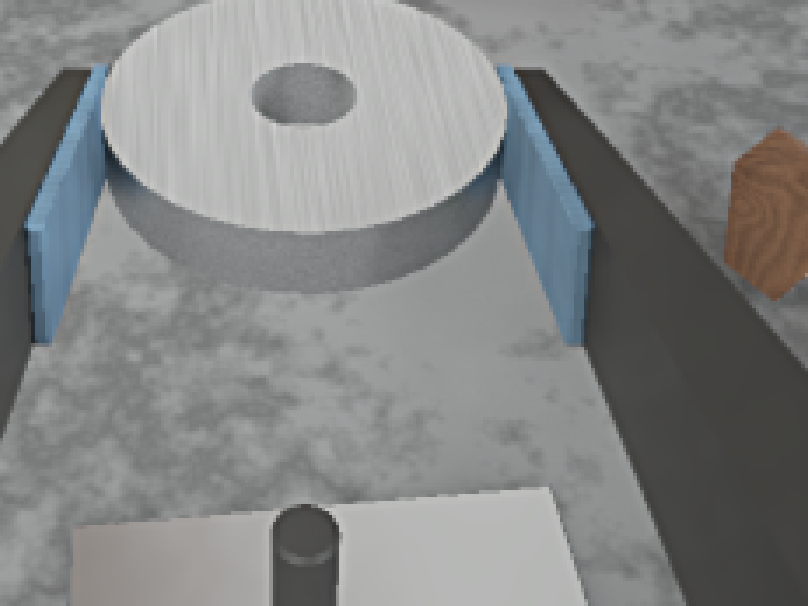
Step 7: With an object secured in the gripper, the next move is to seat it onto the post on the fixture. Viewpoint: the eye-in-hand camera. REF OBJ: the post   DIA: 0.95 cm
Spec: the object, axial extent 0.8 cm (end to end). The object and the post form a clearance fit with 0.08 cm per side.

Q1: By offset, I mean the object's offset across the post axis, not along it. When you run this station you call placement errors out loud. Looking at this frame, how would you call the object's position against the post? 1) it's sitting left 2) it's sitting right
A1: 1
